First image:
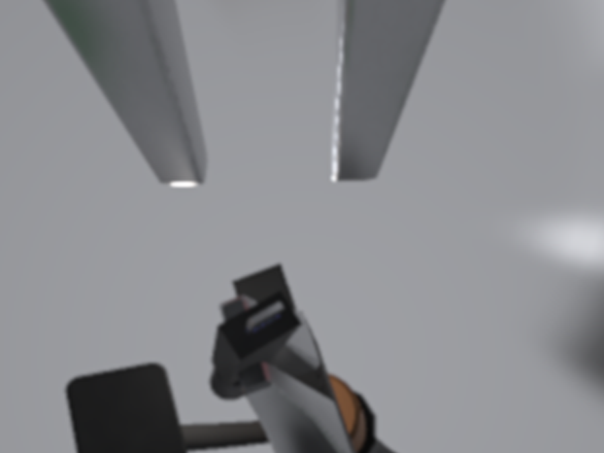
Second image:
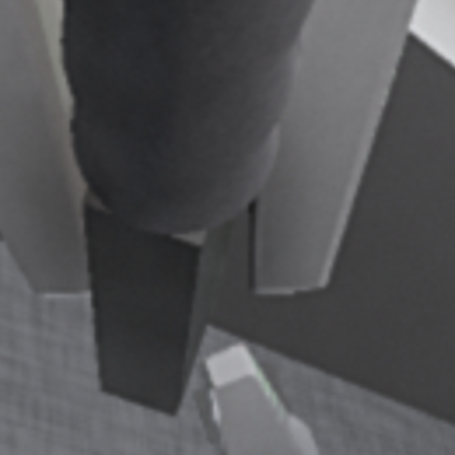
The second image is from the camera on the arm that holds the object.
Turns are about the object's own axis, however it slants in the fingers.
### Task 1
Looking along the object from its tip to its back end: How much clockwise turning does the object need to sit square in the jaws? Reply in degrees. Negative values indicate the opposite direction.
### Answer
18.1
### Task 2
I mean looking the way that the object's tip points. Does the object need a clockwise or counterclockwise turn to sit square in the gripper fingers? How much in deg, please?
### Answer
Counterclockwise, 18.1°
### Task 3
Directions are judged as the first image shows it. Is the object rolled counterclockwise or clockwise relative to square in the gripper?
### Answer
Counterclockwise
